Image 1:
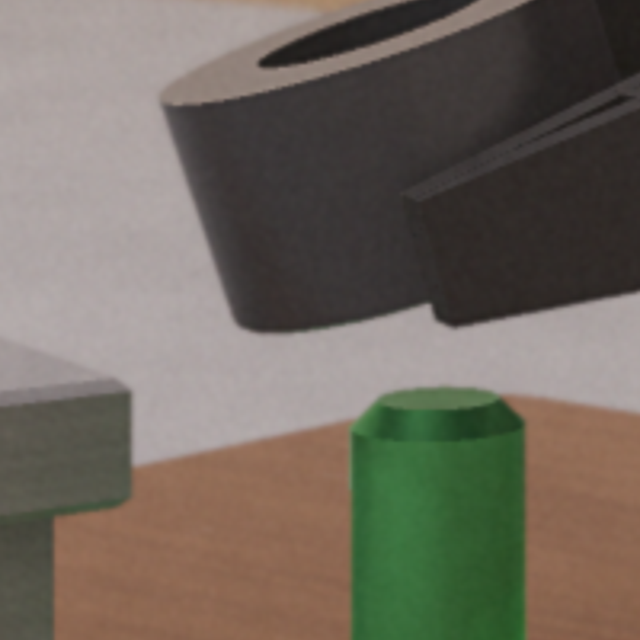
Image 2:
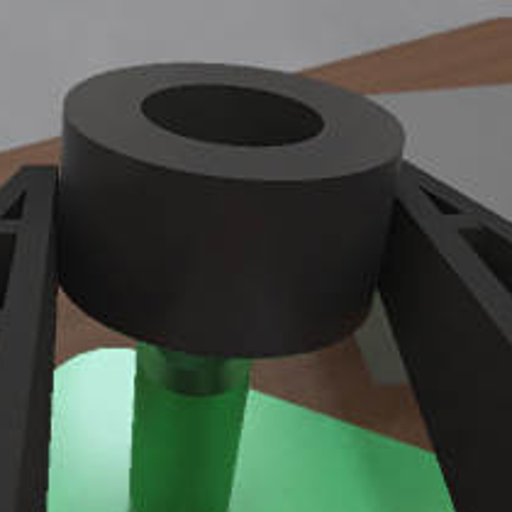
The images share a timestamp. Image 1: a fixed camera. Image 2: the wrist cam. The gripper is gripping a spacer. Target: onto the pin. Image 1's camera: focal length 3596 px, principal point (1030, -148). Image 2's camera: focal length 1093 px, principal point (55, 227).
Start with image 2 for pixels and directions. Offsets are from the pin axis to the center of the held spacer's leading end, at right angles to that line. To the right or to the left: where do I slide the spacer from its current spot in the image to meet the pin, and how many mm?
To the left, 0.9 mm

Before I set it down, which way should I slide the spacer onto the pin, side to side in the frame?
Left

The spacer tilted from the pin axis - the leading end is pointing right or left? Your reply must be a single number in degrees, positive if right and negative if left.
0

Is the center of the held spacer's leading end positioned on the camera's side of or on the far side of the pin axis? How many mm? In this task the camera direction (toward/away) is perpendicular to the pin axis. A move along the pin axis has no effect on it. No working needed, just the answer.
0.7 mm to the camera's side

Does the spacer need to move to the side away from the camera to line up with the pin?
Yes

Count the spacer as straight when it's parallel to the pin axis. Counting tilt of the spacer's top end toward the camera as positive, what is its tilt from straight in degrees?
-18°

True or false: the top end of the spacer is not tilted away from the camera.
False
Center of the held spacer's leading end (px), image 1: (445, 250)
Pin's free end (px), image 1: (438, 397)
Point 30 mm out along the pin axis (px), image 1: (438, 4)
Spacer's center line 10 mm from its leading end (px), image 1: (404, 127)
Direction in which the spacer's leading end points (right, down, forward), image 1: [0.28, 0.95, 0.15]
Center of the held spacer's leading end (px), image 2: (211, 275)
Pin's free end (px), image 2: (196, 339)
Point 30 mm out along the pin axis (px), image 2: (219, 128)
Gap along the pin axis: 11.1 mm
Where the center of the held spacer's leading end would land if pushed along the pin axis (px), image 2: (203, 345)
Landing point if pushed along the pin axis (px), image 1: (445, 395)

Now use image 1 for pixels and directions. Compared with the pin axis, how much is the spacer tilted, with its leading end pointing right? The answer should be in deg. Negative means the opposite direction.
18

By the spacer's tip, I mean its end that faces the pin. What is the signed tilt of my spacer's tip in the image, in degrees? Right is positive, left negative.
18°
